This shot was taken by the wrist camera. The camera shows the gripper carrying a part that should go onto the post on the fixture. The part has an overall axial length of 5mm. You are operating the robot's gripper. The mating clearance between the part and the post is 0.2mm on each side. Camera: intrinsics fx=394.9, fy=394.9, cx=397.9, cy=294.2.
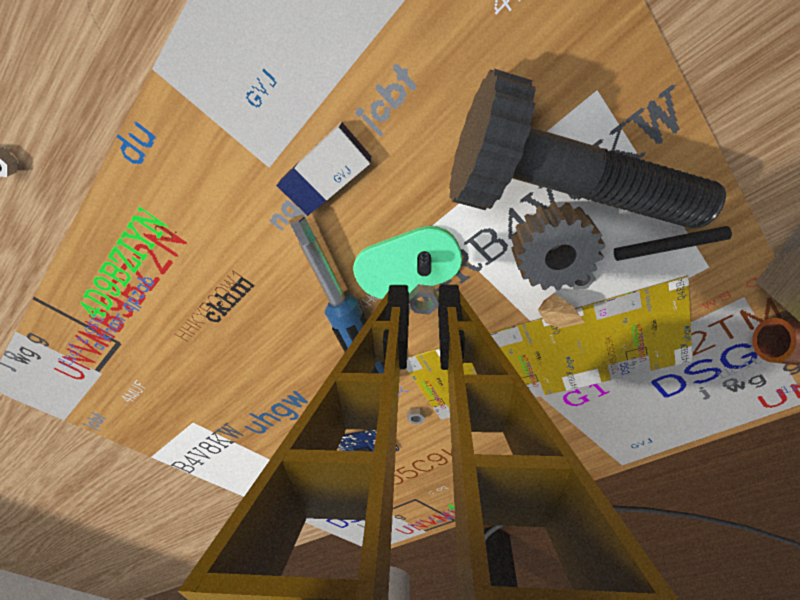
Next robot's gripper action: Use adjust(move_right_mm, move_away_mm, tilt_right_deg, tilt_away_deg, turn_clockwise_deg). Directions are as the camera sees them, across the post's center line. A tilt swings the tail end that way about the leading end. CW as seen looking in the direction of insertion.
adjust(0.1, 0.1, 0, 0, 0)
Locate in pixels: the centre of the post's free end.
[424, 270]
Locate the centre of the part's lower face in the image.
[423, 294]
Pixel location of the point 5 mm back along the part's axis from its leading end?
[423, 303]
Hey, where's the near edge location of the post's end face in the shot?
[424, 264]
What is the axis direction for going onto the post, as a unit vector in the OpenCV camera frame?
[0.05, -0.62, 0.78]
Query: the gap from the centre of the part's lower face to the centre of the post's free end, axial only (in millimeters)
15.5 mm
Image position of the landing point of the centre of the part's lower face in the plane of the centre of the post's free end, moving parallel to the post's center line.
[423, 270]
